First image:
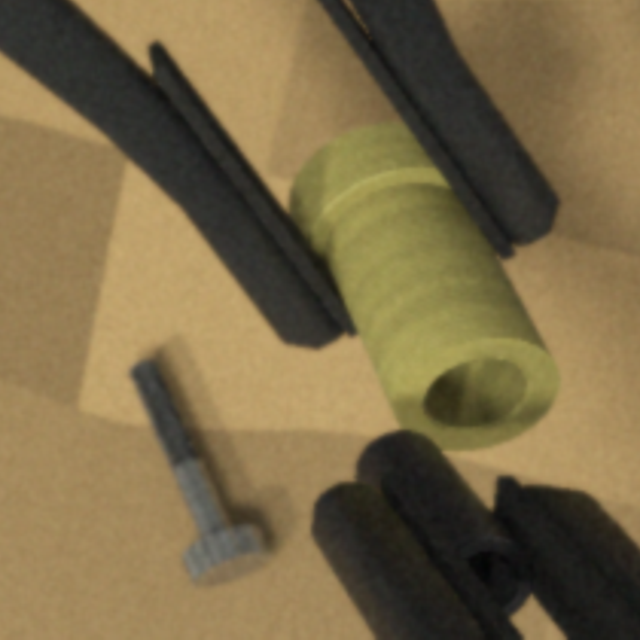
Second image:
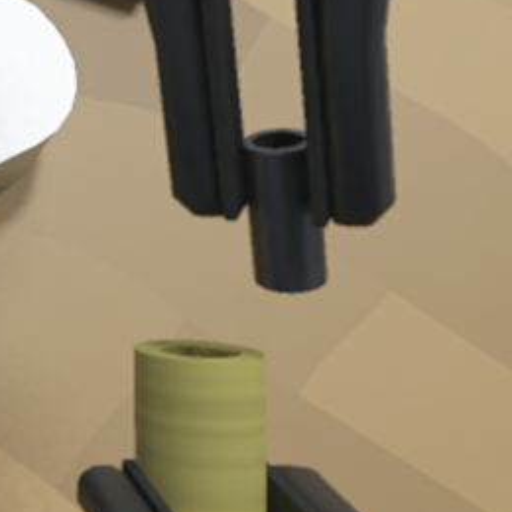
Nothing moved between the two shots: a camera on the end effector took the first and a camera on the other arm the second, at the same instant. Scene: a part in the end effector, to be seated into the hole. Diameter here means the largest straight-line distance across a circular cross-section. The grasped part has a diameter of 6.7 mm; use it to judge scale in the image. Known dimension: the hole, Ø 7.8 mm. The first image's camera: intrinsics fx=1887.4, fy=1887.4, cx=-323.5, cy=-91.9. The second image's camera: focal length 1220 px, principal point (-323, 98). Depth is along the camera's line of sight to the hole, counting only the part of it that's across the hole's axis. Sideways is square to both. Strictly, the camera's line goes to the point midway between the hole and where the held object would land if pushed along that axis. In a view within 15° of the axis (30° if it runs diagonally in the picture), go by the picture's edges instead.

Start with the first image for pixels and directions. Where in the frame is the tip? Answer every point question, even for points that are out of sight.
(399, 471)

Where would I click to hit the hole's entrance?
(477, 396)

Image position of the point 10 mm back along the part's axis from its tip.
(454, 544)

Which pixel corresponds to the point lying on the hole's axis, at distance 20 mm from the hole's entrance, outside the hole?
(584, 616)

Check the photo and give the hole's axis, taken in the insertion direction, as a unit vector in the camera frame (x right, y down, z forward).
[-0.01, -0.54, 0.84]

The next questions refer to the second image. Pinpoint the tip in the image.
(290, 278)

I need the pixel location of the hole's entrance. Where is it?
(198, 350)

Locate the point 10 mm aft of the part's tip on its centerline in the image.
(282, 186)

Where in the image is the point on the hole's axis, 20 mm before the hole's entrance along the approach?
(196, 160)

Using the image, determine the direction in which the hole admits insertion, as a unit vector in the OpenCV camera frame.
[0.00, 1.00, -0.02]

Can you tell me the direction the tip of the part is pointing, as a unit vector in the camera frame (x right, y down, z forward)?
[0.22, 0.94, 0.27]

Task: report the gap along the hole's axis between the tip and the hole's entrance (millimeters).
8.5

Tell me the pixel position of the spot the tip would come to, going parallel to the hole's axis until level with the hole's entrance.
(291, 363)

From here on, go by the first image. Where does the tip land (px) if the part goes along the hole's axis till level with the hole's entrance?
(362, 383)

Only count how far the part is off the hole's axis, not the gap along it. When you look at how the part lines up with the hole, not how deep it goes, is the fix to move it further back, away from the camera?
Yes

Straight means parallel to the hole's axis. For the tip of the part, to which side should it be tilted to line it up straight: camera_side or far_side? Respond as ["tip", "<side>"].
["tip", "camera_side"]

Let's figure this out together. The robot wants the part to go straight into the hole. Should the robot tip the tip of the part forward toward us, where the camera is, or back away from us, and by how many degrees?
Forward toward us, 19 degrees.

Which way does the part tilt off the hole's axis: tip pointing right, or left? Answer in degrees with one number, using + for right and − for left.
-9

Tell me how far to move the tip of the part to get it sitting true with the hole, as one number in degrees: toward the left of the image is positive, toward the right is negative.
-9°

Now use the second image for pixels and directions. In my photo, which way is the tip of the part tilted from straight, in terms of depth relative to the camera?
Away from the camera

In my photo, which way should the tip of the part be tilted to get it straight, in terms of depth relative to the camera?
Toward the camera
